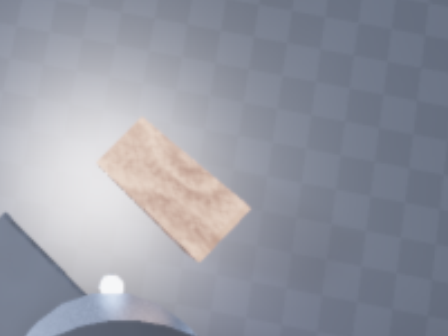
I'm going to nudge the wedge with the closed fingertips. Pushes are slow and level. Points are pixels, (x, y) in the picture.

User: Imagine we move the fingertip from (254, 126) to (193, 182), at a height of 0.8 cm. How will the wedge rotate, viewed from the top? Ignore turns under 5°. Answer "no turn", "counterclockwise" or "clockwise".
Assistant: no turn
